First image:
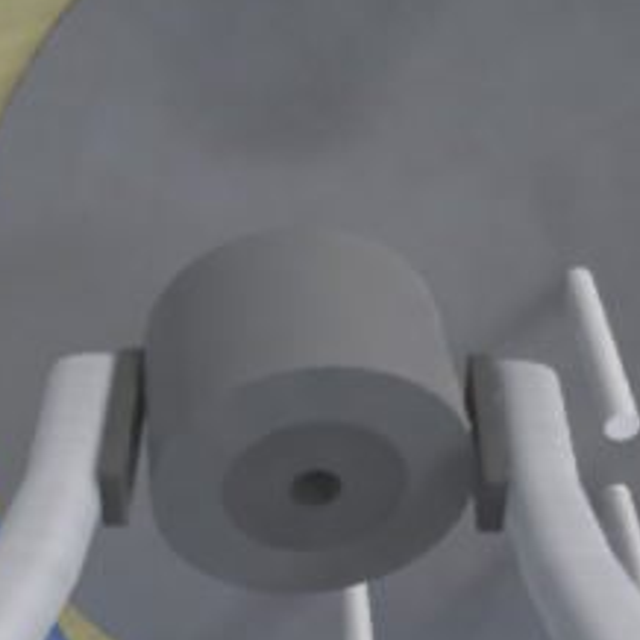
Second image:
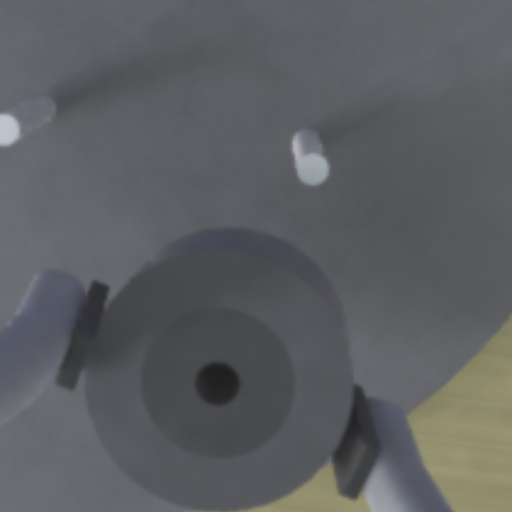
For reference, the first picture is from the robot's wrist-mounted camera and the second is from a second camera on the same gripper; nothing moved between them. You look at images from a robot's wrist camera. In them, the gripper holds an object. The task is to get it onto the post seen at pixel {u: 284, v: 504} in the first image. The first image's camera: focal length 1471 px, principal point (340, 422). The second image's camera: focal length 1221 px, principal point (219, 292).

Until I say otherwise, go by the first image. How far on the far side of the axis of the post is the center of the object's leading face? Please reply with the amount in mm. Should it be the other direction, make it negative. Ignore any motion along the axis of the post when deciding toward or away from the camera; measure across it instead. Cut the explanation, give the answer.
-25.8

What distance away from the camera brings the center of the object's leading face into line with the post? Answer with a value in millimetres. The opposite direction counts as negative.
25.8

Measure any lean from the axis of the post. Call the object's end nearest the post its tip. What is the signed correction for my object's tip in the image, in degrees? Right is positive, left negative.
4°

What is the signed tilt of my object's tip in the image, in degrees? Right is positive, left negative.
-4°

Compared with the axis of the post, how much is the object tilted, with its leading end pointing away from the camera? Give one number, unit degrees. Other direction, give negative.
-3

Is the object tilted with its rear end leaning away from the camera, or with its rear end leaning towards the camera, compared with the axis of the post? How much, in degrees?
away, 3 degrees
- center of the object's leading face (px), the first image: (291, 342)
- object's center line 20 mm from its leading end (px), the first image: (313, 475)
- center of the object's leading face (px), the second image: (231, 343)
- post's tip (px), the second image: (312, 169)
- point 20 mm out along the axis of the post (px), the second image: (318, 194)
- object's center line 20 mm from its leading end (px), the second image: (218, 380)
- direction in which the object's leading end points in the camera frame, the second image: [0.08, -0.18, 0.98]
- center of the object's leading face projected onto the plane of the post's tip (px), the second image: (231, 340)
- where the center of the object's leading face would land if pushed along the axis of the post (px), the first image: (290, 334)

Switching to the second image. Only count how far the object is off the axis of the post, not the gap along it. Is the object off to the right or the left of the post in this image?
The left

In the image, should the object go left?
No
